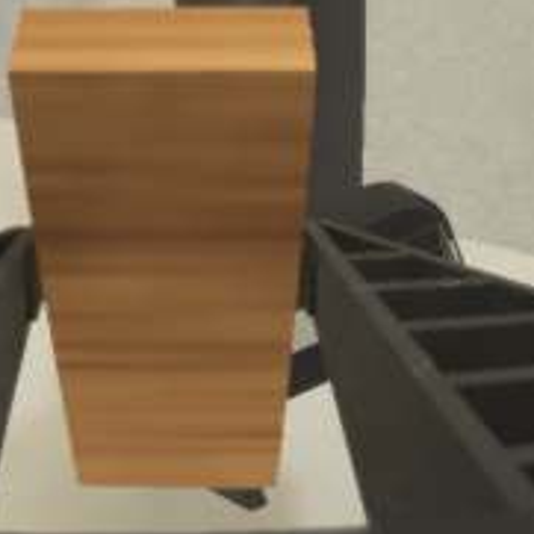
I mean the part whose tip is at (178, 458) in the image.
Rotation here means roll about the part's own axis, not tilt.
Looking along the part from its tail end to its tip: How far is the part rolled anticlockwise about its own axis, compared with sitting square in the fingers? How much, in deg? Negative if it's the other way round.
-2.3
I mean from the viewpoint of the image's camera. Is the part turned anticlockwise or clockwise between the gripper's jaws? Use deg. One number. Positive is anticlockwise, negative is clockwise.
-2.3
